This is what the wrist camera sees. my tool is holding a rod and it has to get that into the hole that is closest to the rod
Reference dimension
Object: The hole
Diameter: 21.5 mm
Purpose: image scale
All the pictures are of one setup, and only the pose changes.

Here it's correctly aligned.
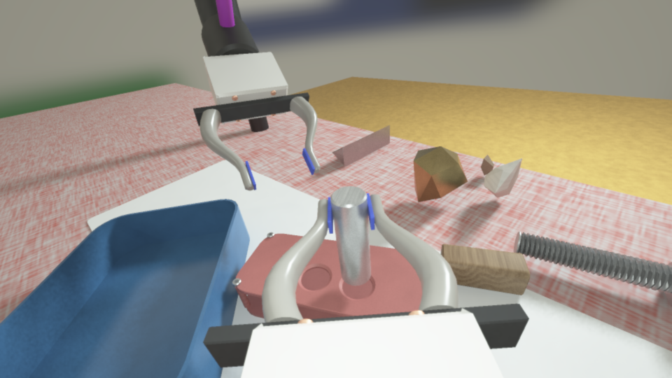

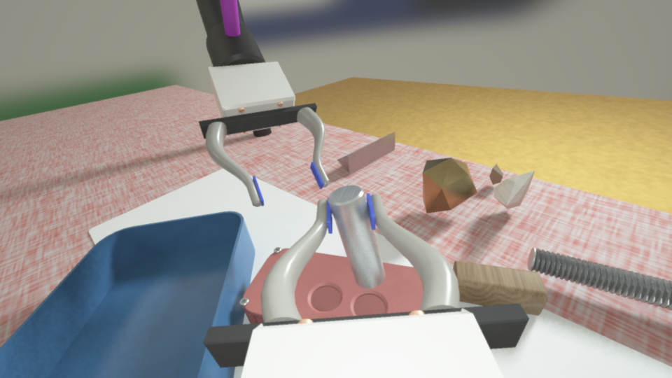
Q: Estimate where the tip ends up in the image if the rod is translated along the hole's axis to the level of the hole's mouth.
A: [371, 296]

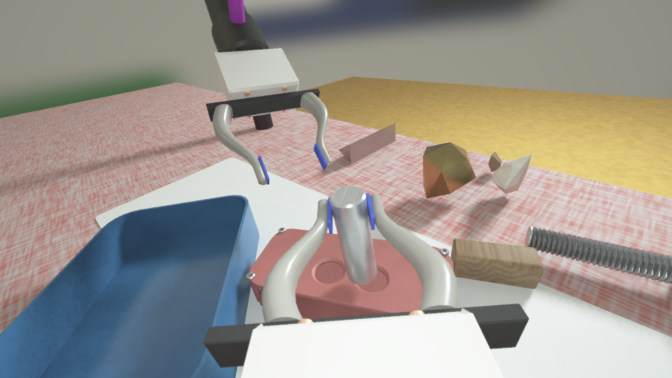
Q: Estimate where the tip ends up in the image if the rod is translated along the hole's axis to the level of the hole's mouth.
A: [362, 281]

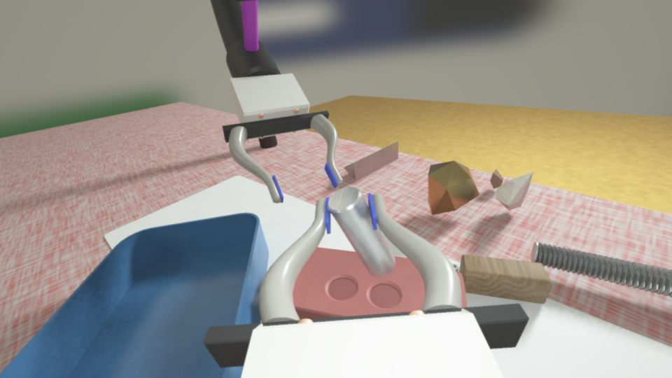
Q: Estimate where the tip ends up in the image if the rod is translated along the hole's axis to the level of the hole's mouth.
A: [382, 290]

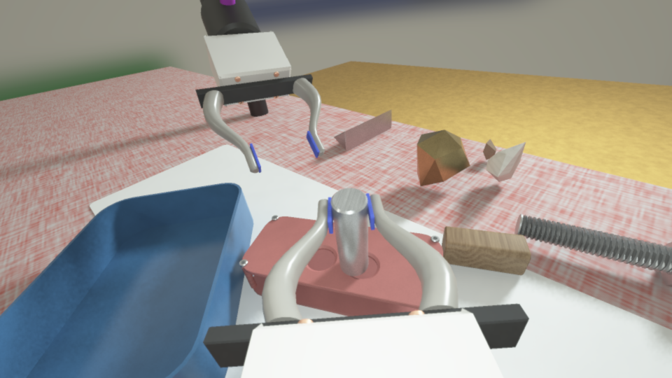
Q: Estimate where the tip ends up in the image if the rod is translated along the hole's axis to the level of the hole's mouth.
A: [354, 265]

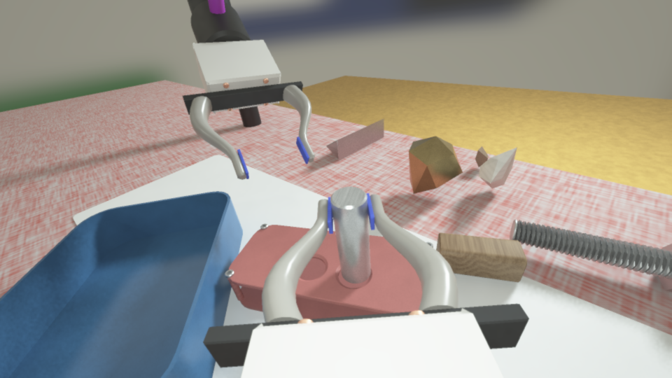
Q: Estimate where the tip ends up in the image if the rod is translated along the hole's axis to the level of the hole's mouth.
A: [356, 272]

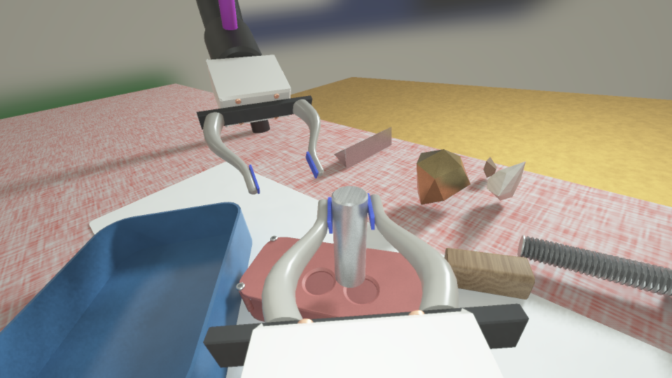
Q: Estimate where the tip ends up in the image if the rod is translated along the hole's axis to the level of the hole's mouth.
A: [351, 289]

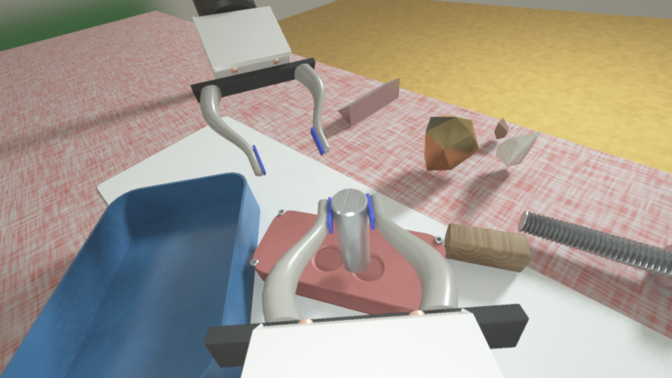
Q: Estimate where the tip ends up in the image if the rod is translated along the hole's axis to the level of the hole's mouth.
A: [356, 268]
